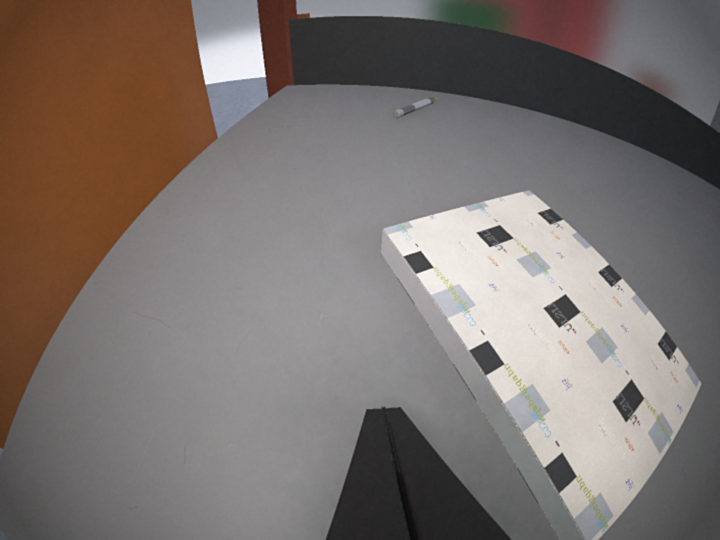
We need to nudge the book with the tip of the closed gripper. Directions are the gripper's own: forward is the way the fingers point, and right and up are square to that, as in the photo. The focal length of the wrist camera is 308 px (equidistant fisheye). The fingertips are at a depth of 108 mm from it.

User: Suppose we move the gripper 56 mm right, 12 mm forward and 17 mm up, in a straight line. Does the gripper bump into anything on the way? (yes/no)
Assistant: yes

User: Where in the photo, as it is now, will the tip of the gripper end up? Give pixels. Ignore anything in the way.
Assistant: [505, 358]
